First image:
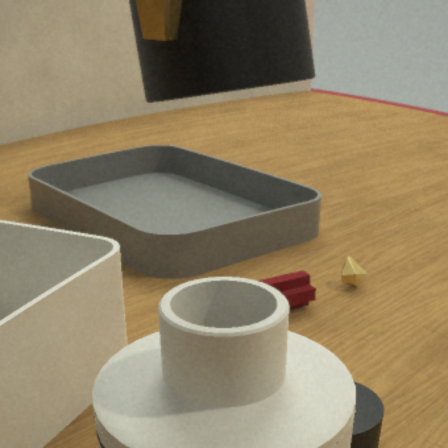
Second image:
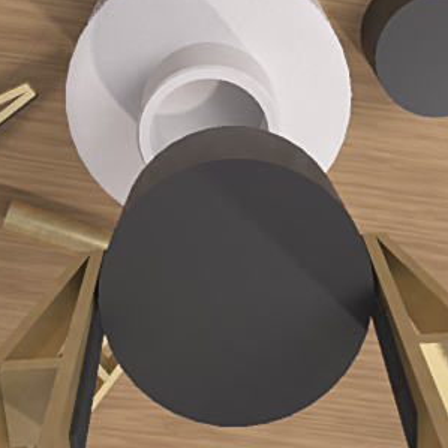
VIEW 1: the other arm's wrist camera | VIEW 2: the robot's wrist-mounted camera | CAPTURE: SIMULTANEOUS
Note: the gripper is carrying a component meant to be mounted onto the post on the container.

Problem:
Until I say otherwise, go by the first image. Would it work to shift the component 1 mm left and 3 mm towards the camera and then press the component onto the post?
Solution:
Not yet. Swing the component's rear end 9° right and 6° towards the camera, pivoting on its leading end. Then make that move, and guide it straight on.

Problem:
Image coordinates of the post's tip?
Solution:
x=223, y=302

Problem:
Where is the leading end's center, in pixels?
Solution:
x=230, y=88

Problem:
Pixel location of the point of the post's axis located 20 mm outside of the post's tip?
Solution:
x=223, y=218

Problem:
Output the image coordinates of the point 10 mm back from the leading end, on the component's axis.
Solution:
x=223, y=41

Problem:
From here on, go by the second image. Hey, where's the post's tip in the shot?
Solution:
x=209, y=135

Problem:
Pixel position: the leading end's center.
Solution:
x=232, y=236

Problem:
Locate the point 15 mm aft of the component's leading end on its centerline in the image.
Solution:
x=234, y=265

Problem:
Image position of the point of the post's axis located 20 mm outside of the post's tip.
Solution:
x=209, y=173

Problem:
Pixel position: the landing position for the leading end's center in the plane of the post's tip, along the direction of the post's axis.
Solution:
x=226, y=131

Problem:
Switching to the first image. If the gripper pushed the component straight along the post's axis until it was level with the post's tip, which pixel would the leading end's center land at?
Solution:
x=229, y=296
